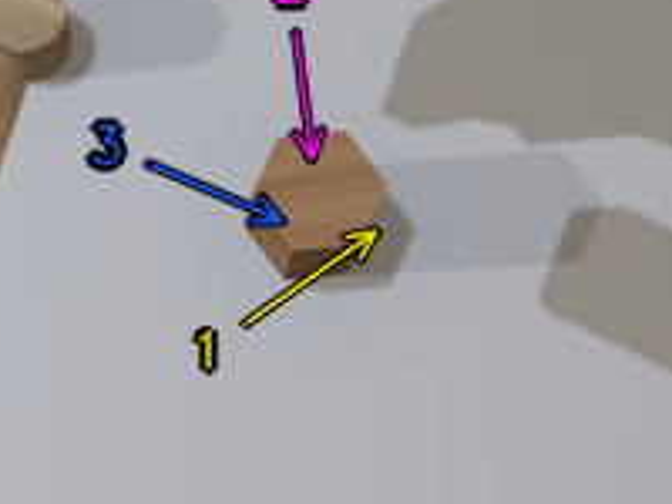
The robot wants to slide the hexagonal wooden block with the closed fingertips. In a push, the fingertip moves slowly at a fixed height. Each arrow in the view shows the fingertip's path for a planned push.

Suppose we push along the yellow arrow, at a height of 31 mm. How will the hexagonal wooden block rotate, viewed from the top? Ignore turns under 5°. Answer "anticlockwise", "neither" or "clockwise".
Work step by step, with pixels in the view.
The push goes from (245, 323) to (374, 232).
In the view, it goes mostly right.
The center of mass is at (314, 207). Projected to the push's height, it's at (317, 194).
The push's line passes below the center of mass.
Pushing right, below the center of mass, turns it counterclockwise.
Answer: anticlockwise
